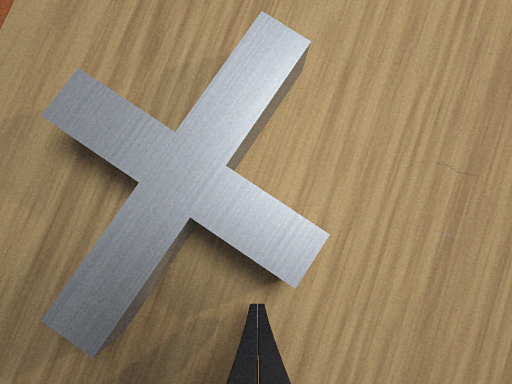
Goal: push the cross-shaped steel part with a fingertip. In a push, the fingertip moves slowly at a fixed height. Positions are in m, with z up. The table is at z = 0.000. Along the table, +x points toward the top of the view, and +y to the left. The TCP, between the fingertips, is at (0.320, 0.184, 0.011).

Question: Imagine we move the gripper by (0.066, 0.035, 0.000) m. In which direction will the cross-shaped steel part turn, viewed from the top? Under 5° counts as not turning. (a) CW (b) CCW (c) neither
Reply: c

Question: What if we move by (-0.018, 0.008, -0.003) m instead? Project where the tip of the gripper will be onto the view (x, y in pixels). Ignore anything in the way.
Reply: (237, 352)

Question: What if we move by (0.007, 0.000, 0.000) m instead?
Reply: (257, 289)

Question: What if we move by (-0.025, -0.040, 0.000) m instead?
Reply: (360, 374)
